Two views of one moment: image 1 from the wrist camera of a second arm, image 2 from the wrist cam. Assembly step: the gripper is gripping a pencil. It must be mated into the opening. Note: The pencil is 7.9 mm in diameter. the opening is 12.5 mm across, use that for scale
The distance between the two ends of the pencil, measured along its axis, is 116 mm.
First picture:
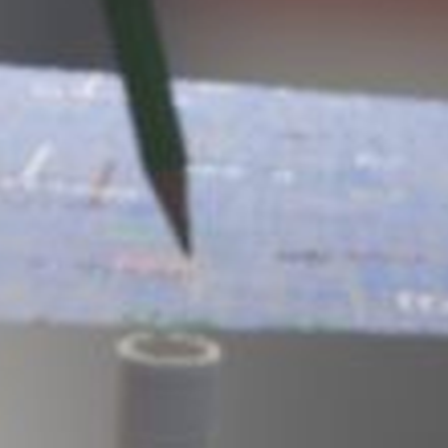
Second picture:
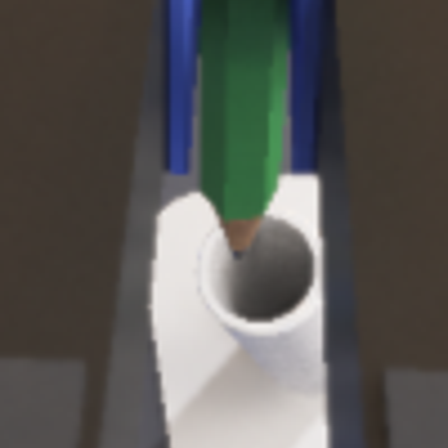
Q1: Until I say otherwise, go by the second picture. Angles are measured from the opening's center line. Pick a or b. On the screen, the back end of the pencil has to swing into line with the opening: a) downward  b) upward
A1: a
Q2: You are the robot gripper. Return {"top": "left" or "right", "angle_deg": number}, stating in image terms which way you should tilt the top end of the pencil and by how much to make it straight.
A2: {"top": "left", "angle_deg": 10}
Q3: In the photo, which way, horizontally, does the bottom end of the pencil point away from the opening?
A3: Left
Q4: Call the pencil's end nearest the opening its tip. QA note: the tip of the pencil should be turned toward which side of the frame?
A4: Right
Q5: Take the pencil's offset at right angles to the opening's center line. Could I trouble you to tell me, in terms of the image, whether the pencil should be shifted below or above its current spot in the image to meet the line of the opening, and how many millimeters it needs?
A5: Above, 1.8 mm
